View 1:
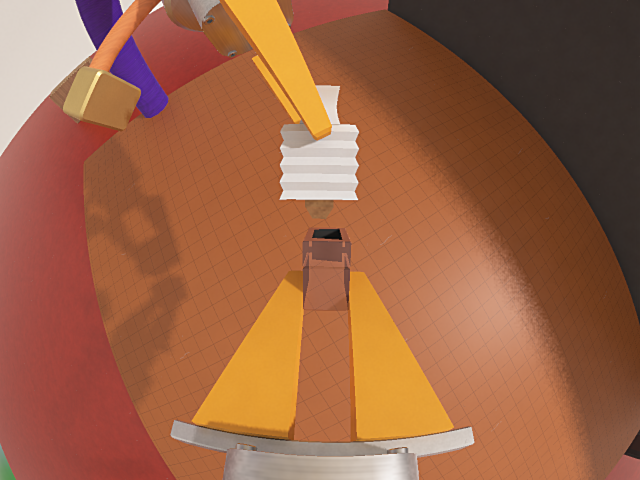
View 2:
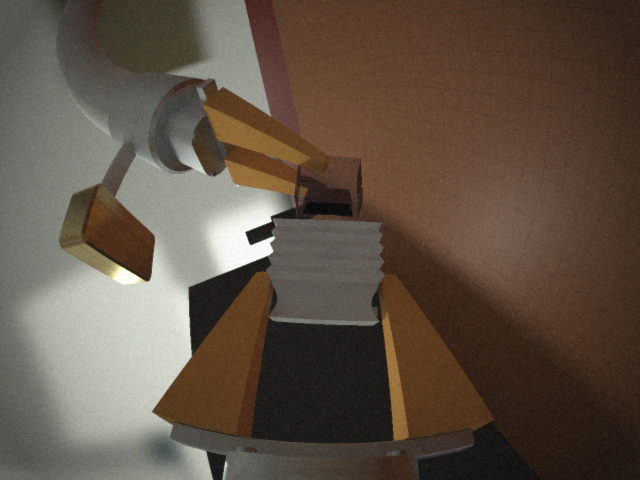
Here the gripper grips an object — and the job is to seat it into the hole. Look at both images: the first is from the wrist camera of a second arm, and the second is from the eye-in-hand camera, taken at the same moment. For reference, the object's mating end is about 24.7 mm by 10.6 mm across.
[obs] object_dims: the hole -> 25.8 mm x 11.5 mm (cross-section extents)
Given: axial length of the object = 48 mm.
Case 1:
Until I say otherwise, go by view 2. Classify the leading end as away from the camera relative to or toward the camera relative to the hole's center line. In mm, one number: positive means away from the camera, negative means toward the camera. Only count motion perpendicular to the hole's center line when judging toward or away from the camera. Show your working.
View 2: leading end at (327, 217), hole at (327, 209)
View 1: leading end at (319, 217), hole at (327, 233)
Let g be the gap along the axis, d the offset away from view 2's camera, and s the offset to the right in view 2
s ≈ 0.2 mm
In view 2 it looks 4.0 mm out along the axis: 0.85 g + 0.53 d = 4.0
In view 1 it looks -3.4 mm across the axis (right is positive): 1.0 d - 0.01 s = -3.4
Solving: g = 6.8 mm, d = -3.4 mm
=> -3.4

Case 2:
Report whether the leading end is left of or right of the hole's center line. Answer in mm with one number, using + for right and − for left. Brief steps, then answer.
Leading end at (327, 217), hole at (327, 209)
Gap along the axis ≈ 6.8 mm
Pushed straight in, it lands at (328, 205)
Its miss has a component of 0.5 px right
Scale that way ≈ 2.08 px/mm
Offset = 0.5 / 2.08 = 0.2 mm
=> 0.2
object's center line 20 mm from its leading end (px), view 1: (319, 168)
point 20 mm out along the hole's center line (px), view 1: (327, 185)
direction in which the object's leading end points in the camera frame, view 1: [-0.01, 0.98, 0.20]
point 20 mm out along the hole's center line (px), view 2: (326, 246)
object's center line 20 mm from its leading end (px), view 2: (326, 258)
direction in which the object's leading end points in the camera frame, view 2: [0.05, -0.90, 0.42]
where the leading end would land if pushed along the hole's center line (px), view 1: (318, 233)
